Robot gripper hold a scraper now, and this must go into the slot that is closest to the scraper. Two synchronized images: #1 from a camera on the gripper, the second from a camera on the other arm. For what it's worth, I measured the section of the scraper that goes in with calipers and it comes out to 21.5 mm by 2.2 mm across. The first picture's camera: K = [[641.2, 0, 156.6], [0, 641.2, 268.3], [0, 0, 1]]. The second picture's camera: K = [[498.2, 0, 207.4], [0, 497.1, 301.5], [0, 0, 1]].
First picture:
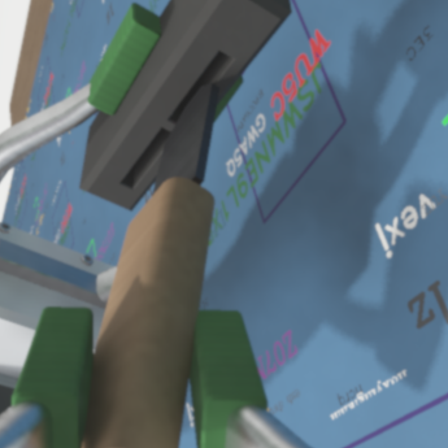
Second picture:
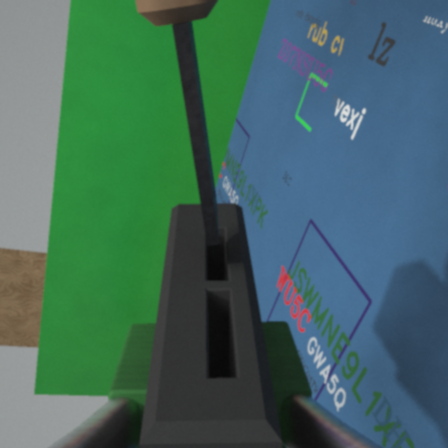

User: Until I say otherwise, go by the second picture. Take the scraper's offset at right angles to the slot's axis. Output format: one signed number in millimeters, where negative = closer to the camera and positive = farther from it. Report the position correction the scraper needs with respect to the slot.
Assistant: 2
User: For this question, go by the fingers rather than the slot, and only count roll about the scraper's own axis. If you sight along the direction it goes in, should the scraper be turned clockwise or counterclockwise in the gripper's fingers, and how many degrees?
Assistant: Counterclockwise, 29 degrees
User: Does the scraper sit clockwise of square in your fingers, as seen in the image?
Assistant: Yes
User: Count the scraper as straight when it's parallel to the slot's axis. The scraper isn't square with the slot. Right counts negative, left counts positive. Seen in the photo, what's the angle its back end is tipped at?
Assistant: 7°
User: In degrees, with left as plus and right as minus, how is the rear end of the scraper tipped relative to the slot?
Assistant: +7°
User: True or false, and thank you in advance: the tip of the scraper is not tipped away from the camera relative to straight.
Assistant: False
